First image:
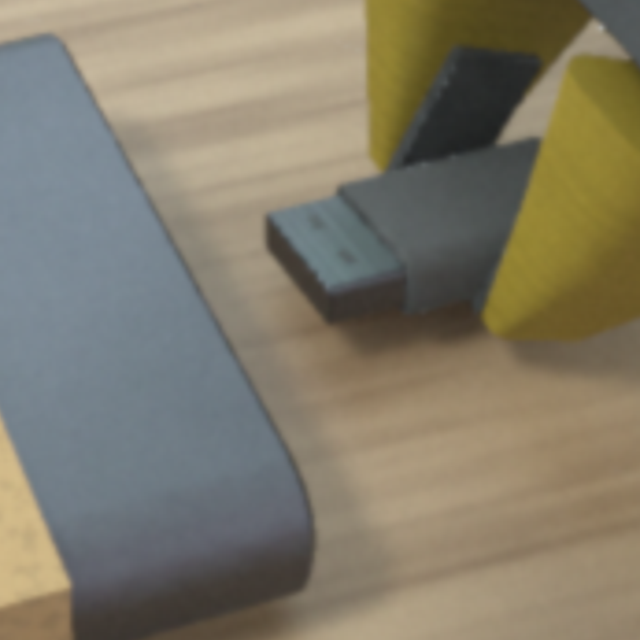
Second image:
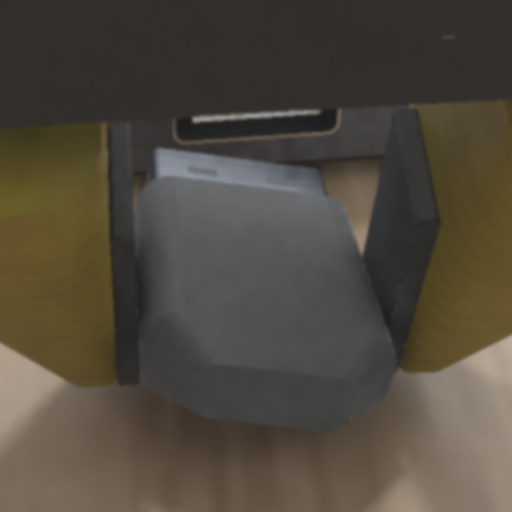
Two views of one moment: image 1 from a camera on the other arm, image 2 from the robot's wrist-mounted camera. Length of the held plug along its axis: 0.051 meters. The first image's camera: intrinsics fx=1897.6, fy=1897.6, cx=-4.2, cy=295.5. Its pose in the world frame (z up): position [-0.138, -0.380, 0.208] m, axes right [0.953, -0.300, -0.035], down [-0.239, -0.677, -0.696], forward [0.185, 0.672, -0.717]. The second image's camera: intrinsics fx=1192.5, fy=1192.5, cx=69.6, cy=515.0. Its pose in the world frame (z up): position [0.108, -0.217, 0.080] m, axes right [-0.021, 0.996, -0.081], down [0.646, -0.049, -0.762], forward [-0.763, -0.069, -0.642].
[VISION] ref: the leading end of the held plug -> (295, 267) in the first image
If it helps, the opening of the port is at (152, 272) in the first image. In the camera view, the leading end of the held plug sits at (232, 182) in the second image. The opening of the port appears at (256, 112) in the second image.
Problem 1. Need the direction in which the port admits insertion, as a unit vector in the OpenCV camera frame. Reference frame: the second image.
[0.02, -0.65, 0.76]
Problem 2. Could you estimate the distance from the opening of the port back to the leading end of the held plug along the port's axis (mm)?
20.3 mm
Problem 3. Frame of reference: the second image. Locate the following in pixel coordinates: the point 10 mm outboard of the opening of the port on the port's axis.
(263, 140)
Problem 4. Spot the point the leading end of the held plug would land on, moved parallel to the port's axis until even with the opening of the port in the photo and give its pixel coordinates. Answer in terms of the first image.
(165, 301)
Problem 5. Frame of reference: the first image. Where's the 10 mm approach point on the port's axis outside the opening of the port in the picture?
(216, 255)
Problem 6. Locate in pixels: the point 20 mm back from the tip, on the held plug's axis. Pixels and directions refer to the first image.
(420, 236)
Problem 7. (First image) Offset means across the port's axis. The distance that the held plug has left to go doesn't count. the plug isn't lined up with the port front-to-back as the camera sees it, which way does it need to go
back, away from the camera
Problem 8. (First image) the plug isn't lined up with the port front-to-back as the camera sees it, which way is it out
forward, toward the camera
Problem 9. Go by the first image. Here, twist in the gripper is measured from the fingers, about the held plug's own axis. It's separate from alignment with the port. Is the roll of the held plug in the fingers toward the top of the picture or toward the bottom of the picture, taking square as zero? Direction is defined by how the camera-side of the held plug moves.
Up
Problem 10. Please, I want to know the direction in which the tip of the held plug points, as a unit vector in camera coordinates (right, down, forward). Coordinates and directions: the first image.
[-0.95, 0.24, -0.19]
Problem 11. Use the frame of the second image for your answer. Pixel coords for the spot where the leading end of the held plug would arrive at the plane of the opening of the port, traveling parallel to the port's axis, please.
(220, 122)
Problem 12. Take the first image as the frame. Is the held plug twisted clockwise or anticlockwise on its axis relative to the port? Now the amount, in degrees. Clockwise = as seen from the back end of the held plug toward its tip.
Clockwise, 12°
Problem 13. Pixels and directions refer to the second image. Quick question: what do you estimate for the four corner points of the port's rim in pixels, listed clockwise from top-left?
(174, 93), (340, 81), (336, 131), (175, 142)
